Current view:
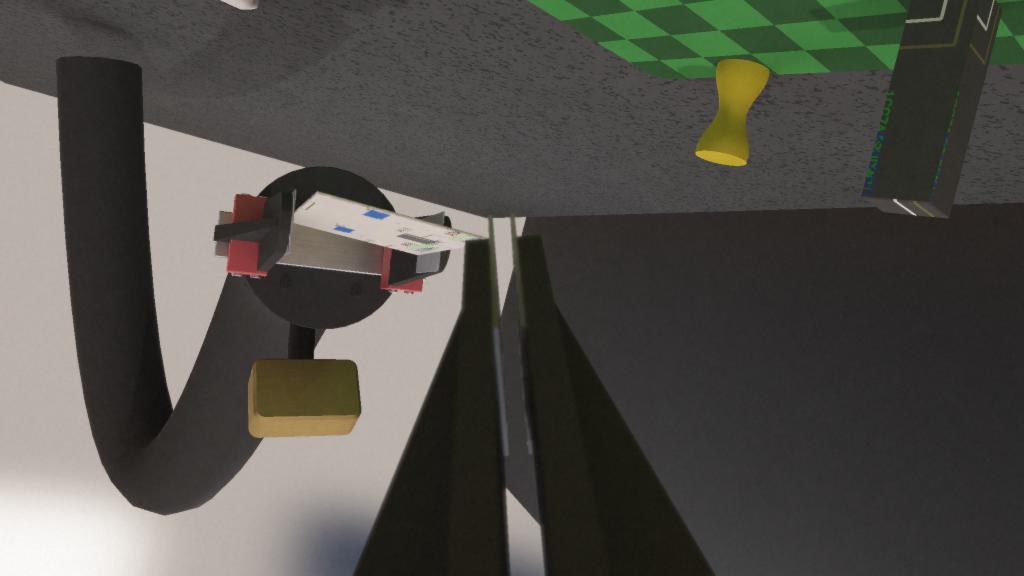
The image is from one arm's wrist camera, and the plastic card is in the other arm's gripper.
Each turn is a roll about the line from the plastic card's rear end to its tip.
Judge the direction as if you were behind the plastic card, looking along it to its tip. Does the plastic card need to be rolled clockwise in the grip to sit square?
Yes
